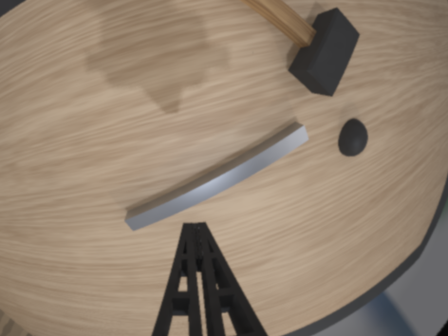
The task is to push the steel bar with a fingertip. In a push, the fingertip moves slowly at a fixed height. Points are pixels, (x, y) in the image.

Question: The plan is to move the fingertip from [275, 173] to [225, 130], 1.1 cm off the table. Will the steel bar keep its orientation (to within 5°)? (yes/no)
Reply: no
